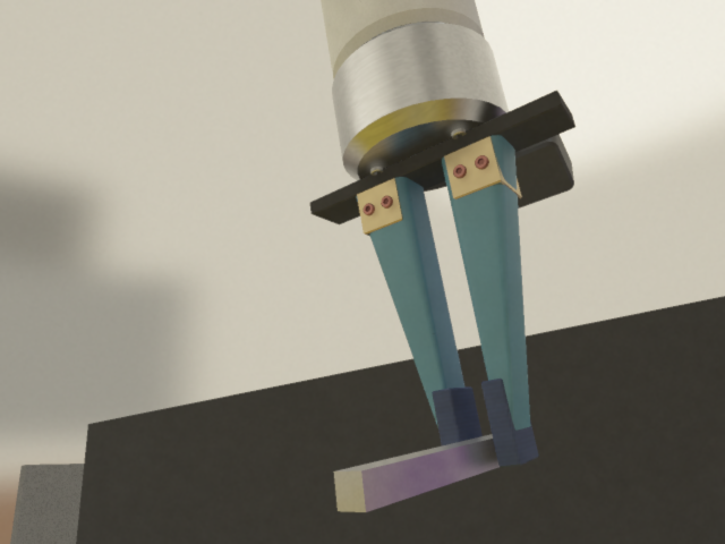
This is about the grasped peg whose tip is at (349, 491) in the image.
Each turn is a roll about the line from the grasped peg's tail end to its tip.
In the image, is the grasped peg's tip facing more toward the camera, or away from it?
toward
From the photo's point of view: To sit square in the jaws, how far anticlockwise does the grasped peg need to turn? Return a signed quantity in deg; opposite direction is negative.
3
